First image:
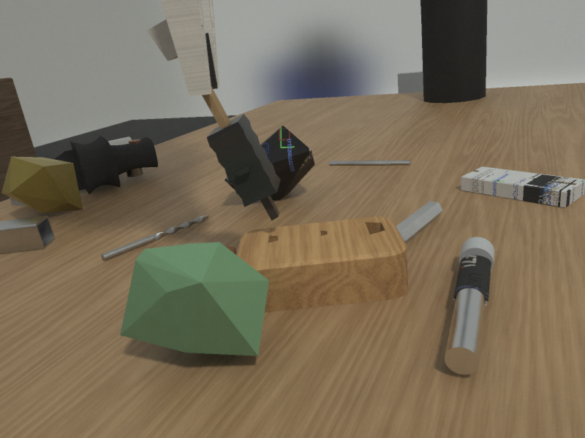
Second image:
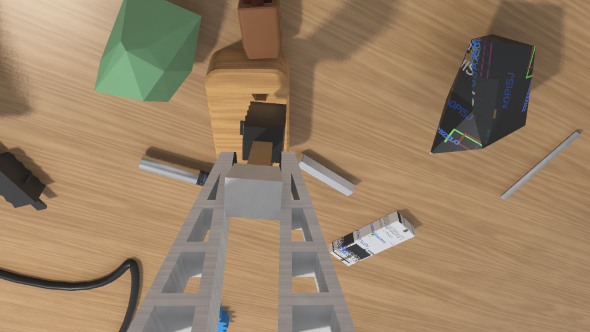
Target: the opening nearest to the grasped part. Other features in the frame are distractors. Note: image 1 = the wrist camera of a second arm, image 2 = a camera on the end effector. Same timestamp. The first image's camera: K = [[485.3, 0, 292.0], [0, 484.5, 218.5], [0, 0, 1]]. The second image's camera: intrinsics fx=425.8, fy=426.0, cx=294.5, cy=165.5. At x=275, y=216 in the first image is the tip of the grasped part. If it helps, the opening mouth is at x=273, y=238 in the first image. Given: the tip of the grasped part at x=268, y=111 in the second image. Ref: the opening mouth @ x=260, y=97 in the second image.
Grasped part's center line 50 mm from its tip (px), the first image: x=214, y=104
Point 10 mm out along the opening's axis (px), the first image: x=270, y=215
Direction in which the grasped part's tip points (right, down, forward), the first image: [0.45, 0.83, 0.33]
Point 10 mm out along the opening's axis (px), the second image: x=259, y=110
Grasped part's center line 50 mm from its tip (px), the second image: x=261, y=154
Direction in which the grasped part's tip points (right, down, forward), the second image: [0.00, -0.41, 0.91]
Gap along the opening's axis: 7.9 mm
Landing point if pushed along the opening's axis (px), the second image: x=269, y=101
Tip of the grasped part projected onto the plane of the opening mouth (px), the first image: x=278, y=234

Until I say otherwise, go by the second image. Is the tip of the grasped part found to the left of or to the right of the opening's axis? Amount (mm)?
Right, 4.2 mm

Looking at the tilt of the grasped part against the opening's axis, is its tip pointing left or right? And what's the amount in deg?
Right, 2°

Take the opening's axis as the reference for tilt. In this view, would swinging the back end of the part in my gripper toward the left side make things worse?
Yes

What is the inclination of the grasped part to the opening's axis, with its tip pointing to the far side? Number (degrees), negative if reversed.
20

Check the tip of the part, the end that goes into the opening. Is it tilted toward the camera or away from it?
Away from it

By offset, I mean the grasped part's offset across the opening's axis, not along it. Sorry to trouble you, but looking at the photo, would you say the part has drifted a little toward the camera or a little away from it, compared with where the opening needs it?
away

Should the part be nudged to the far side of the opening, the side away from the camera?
No

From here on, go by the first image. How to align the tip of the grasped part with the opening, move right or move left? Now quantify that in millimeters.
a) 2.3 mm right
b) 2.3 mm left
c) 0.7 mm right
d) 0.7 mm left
b

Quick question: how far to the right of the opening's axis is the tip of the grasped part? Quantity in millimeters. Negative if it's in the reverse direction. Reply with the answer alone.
2.3
